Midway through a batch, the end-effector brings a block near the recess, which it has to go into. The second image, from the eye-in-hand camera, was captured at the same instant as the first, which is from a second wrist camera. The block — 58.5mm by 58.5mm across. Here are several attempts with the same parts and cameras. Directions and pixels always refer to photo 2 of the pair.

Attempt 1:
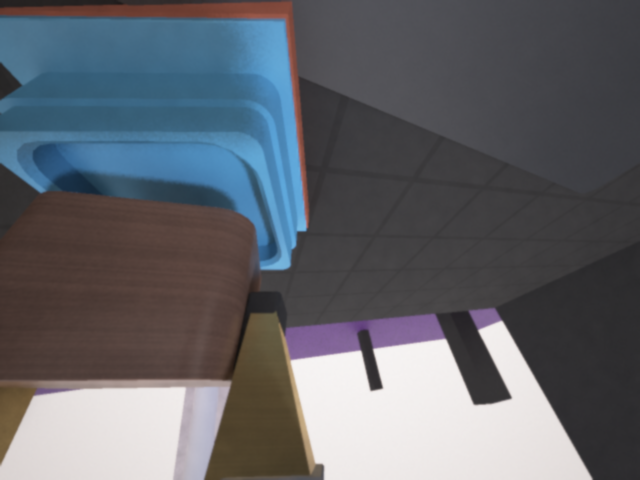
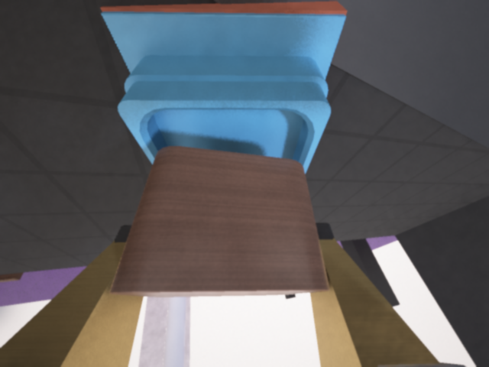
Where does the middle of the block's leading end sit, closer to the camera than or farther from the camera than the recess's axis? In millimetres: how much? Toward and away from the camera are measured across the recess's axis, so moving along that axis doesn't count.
Farther, 6 mm
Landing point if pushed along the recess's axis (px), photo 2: [230, 178]
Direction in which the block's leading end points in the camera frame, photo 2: [-0.02, -0.85, 0.53]
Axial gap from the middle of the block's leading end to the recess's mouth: 8 mm

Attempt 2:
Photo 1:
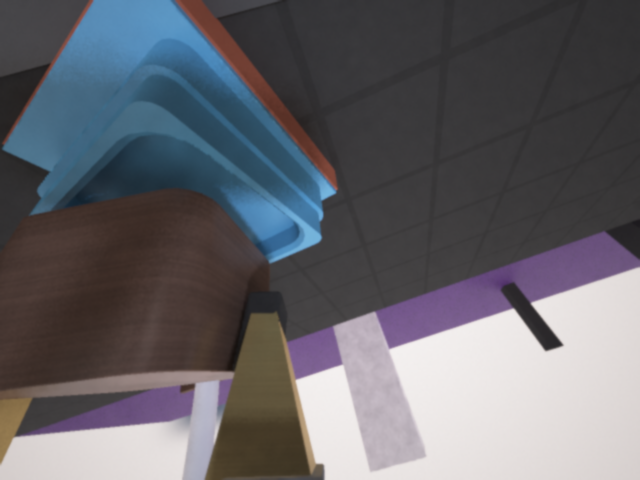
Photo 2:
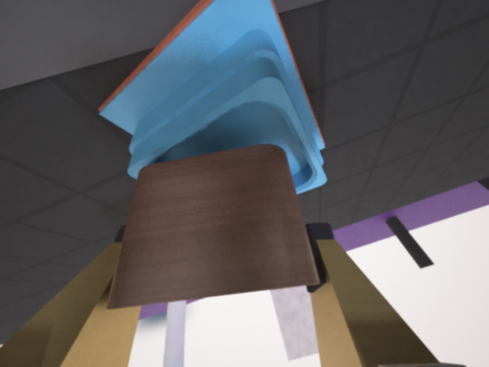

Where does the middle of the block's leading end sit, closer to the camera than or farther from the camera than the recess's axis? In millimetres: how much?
Farther, 2 mm
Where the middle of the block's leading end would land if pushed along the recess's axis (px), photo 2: [225, 181]
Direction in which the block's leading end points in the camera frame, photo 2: [-0.11, -0.86, 0.49]
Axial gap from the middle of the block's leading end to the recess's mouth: 6 mm

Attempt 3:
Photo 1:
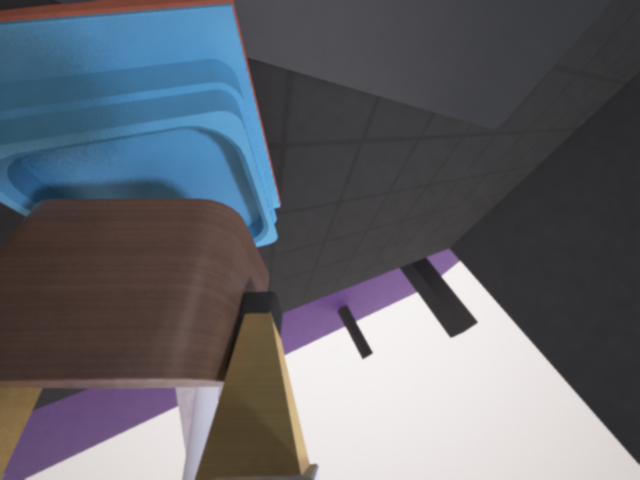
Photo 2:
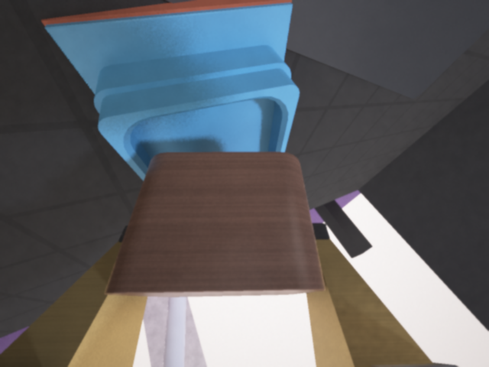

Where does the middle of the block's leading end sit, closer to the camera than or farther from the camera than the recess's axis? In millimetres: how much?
Farther, 4 mm
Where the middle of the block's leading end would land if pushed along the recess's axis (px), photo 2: [223, 168]
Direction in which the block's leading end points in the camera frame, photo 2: [-0.02, -0.85, 0.53]
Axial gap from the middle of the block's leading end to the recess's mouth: 15 mm

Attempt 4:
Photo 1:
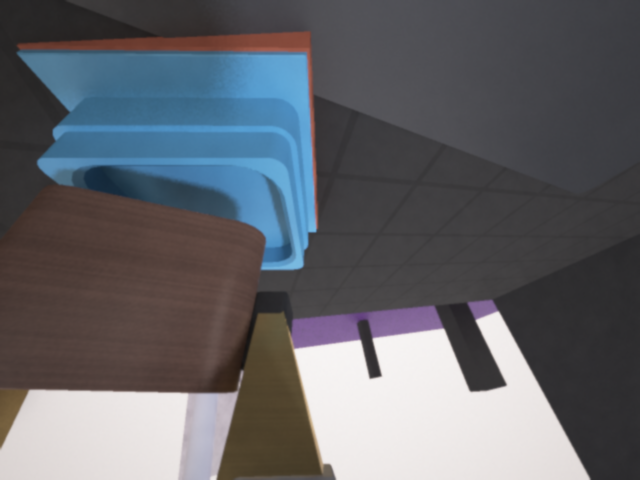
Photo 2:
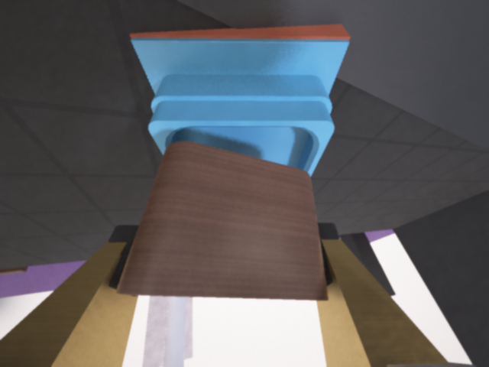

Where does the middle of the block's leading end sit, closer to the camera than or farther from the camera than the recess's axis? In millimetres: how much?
Closer, 4 mm
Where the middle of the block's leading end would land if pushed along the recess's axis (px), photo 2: [232, 172]
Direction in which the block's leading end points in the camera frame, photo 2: [0.04, -0.87, 0.49]
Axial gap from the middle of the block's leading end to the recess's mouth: 12 mm

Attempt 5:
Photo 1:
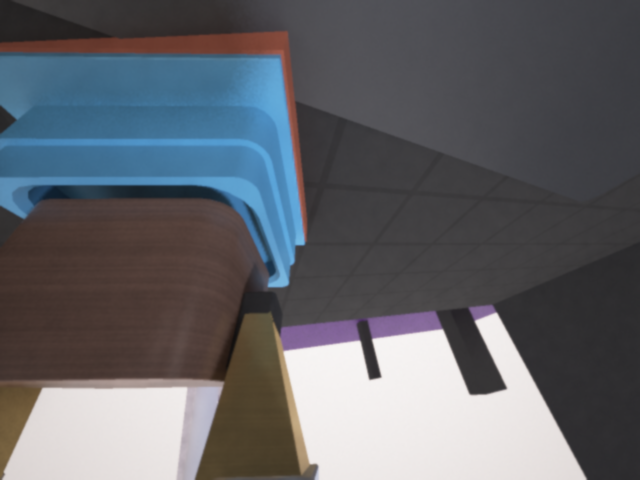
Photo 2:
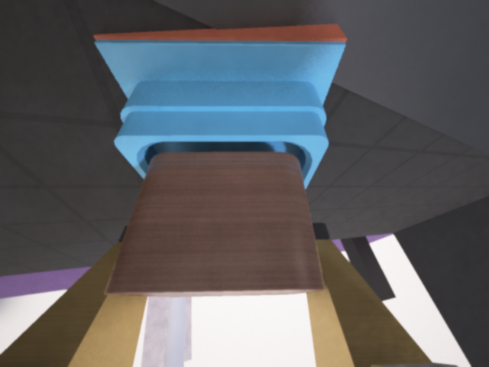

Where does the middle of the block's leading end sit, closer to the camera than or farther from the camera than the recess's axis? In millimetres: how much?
0 mm
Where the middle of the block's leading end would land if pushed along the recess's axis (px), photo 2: [230, 192]
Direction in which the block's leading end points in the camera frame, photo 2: [-0.02, -0.85, 0.53]
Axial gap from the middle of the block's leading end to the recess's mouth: 0 mm
